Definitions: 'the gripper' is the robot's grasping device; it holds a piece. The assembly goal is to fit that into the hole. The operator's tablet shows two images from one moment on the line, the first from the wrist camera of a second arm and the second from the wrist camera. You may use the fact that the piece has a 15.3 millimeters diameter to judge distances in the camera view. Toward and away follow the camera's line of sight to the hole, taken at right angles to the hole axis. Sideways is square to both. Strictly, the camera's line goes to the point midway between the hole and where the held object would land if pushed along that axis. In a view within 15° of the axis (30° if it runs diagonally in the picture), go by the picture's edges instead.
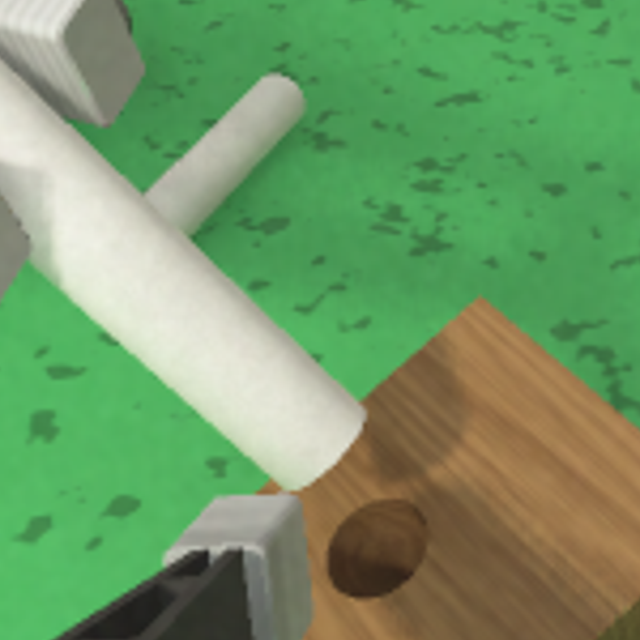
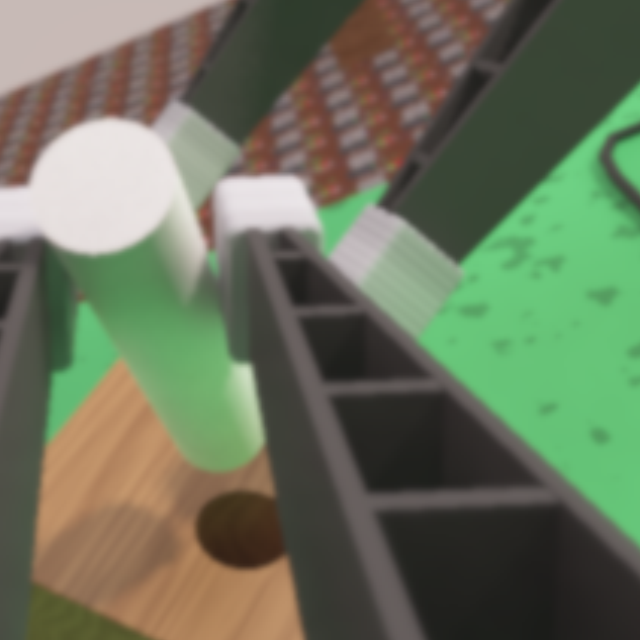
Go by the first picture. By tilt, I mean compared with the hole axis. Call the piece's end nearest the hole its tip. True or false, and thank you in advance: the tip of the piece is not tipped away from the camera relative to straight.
True

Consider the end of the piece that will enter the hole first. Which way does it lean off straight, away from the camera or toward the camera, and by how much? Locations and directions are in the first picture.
Toward the camera, 28°

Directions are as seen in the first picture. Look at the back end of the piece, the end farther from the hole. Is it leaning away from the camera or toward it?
Away

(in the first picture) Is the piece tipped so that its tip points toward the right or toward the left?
Its tip points toward the right.

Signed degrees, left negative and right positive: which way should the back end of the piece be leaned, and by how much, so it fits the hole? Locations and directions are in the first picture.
+4°

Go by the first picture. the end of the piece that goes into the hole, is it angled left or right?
right

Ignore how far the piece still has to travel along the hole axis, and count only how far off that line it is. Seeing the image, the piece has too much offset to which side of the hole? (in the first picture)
The right

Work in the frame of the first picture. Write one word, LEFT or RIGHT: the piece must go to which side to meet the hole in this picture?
LEFT
